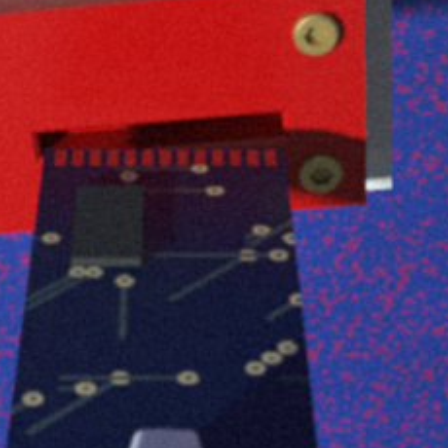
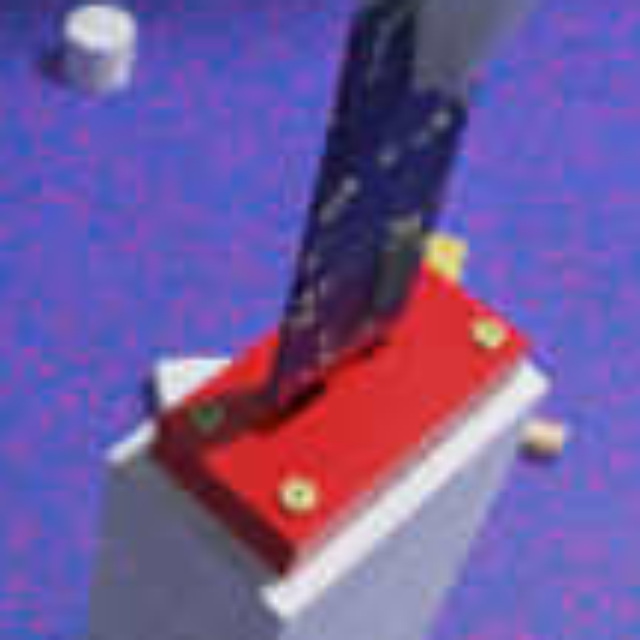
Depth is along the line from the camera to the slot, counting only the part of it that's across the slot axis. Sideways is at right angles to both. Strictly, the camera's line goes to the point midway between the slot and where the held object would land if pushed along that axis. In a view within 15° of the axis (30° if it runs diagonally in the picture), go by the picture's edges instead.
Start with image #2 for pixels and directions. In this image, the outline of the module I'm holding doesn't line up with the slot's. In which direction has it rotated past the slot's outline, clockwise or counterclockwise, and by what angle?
Clockwise, 5°.
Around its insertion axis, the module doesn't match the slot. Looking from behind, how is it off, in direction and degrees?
Clockwise by 5°
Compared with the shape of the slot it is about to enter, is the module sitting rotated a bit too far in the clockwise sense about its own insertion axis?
Yes
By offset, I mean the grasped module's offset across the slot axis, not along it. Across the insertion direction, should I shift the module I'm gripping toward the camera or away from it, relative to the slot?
I should shift it away from the camera.
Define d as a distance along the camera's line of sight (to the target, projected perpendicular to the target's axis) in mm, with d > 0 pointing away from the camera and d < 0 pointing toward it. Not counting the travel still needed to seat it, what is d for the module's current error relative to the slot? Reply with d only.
-1
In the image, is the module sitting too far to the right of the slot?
Yes
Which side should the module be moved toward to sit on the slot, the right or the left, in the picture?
left
